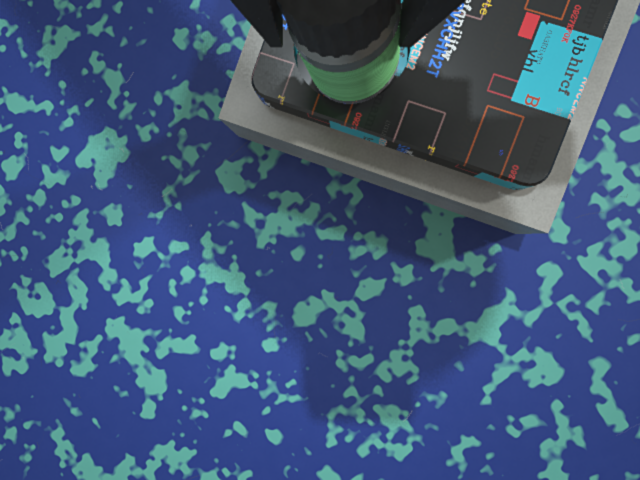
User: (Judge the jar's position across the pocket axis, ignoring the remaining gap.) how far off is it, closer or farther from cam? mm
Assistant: closer, 6.7 mm
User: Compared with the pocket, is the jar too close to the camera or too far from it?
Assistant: Too close
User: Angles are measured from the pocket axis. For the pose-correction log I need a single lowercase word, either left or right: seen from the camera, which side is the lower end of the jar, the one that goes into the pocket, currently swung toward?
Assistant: right
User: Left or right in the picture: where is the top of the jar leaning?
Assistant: Left
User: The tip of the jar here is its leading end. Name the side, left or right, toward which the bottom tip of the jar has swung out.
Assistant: right
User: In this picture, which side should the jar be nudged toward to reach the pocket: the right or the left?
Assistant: It should be nudged toward the left.
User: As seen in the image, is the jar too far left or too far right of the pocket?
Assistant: Too far right
